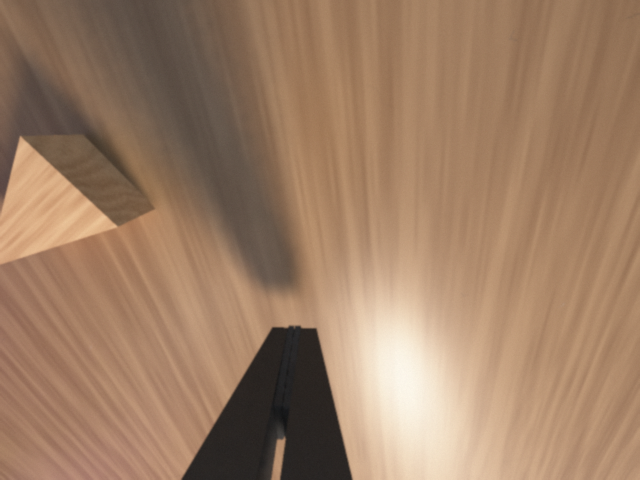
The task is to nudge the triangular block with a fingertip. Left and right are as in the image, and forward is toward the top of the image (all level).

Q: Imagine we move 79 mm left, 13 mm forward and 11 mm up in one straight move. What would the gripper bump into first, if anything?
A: Nothing

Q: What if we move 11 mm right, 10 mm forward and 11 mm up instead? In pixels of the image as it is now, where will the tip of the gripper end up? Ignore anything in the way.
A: [324, 343]

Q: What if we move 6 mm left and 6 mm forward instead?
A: [278, 327]
